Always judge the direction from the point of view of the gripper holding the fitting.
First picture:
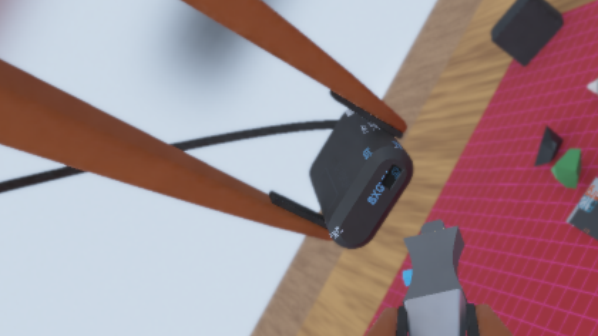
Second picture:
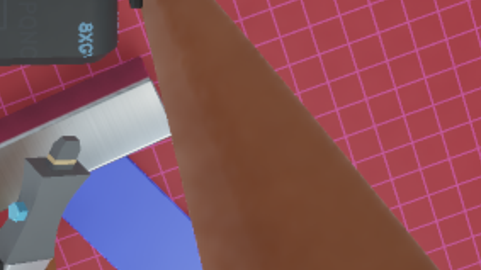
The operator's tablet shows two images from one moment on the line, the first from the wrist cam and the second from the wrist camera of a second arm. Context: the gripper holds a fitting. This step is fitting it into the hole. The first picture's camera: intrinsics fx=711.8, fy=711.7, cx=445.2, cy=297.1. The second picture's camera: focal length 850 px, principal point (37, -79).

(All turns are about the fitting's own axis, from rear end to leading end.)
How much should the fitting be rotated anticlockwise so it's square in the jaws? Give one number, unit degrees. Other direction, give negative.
-15
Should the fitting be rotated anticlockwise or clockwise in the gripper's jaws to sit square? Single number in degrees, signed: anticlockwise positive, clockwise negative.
-15
